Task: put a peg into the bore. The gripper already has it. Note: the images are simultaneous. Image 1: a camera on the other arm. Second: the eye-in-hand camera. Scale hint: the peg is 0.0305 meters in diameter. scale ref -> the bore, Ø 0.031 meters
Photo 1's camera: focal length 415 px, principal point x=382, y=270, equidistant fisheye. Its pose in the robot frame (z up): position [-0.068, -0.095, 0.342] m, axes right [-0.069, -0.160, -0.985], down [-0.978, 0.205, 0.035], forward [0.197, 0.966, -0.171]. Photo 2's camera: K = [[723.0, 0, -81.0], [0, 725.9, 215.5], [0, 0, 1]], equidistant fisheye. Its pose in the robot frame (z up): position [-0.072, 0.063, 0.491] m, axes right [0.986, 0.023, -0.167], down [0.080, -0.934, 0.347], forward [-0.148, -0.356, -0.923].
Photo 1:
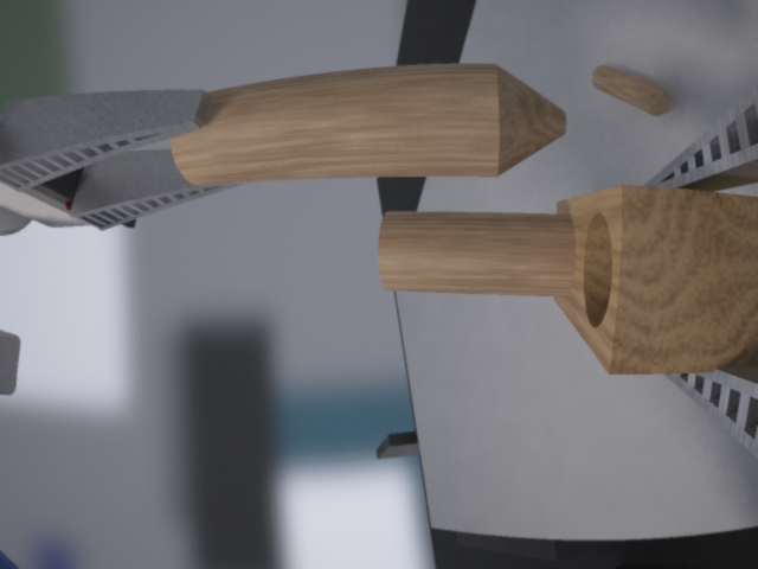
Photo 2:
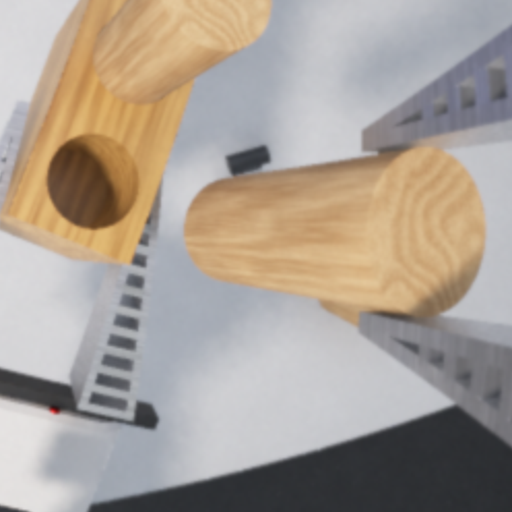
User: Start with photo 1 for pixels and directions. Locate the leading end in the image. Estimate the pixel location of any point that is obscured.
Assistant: x=564, y=122

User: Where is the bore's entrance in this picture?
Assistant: x=596, y=269

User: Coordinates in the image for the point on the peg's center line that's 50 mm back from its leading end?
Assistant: x=379, y=122

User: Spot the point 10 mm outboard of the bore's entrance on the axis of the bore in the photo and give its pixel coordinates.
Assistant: x=561, y=268

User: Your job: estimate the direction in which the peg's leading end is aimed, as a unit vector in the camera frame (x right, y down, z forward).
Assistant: [0.97, 0.04, -0.23]

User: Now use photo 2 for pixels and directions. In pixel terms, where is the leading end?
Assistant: x=207, y=229

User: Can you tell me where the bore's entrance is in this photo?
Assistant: x=93, y=181

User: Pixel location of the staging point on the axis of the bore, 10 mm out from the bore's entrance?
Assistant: x=101, y=178

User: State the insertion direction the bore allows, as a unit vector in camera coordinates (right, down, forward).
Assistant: [0.00, 0.04, 1.00]

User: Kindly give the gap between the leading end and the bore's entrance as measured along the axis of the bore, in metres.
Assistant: 0.009 m

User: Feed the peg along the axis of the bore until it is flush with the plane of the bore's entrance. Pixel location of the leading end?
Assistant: x=196, y=230

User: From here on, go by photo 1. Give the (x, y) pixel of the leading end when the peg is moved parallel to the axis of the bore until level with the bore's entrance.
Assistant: x=597, y=124

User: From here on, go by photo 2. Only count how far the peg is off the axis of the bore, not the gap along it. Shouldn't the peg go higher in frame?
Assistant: Yes

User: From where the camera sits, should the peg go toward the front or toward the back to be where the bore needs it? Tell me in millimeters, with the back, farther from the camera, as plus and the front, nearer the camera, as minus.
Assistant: -32 mm

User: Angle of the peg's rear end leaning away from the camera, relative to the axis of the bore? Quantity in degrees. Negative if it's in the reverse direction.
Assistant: 0

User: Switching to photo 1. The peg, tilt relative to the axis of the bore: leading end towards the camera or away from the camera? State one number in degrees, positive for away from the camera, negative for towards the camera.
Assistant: 1

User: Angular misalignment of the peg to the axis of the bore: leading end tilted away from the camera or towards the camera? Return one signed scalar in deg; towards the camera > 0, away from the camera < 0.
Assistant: -1
